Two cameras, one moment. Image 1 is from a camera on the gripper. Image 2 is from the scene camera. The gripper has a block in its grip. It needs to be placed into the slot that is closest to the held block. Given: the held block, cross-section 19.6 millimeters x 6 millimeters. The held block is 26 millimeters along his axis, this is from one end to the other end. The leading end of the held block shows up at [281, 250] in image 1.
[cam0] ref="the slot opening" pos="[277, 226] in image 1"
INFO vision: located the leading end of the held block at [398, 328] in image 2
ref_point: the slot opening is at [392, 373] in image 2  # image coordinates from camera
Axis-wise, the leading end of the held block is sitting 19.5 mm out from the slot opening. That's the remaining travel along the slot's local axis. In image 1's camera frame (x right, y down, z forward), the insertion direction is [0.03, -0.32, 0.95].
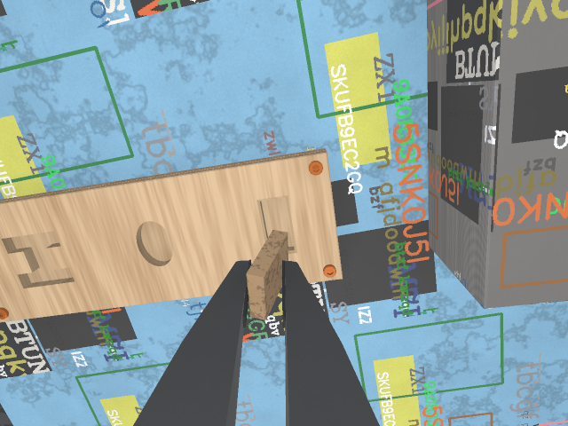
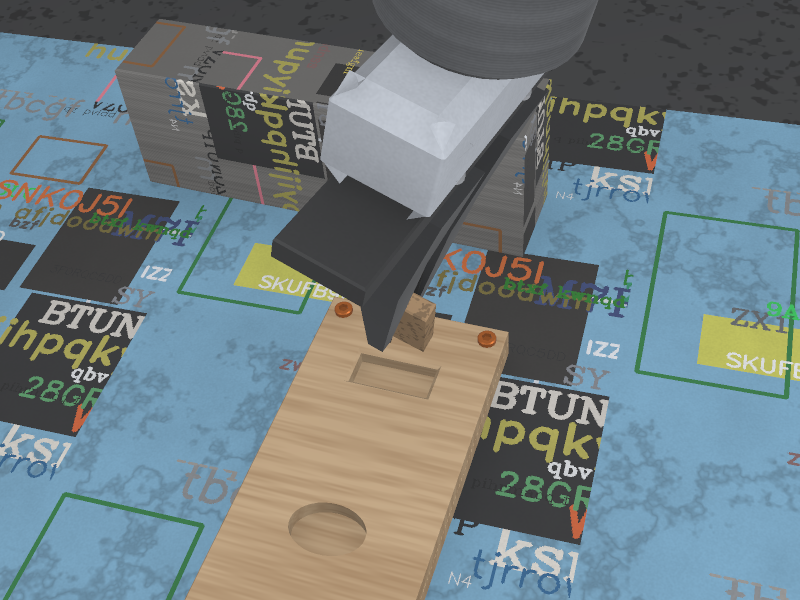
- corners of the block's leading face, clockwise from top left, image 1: [274, 230], [287, 232], [287, 270], [275, 267]

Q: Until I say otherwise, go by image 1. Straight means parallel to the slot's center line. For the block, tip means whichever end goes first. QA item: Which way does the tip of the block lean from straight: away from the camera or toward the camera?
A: The tip leans 16° toward the camera.

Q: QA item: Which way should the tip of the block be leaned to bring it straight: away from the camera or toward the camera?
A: The tip should be leaned 16° away from the camera.
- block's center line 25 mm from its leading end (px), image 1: [257, 296]

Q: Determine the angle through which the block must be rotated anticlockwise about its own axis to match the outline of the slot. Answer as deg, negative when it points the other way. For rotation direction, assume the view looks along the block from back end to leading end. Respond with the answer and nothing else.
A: 11
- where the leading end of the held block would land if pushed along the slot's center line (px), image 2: [403, 370]
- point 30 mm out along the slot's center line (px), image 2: [384, 308]

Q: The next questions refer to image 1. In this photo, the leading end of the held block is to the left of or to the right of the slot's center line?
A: right

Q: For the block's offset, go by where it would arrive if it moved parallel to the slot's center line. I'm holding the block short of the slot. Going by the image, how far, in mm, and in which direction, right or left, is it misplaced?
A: 2.7 mm, right
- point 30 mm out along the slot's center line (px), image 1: [273, 256]
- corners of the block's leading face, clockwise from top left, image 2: [375, 307], [430, 336], [422, 350], [367, 321]
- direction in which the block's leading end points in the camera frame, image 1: [0.31, -0.52, 0.80]
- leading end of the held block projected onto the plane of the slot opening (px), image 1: [282, 232]

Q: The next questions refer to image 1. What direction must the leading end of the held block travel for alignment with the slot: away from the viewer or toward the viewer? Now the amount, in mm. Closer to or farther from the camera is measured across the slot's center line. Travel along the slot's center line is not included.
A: toward, 2.2 mm

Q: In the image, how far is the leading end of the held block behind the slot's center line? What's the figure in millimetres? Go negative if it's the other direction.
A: 2.2

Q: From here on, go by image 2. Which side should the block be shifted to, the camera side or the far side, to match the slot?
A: The camera side, 0.7 mm.
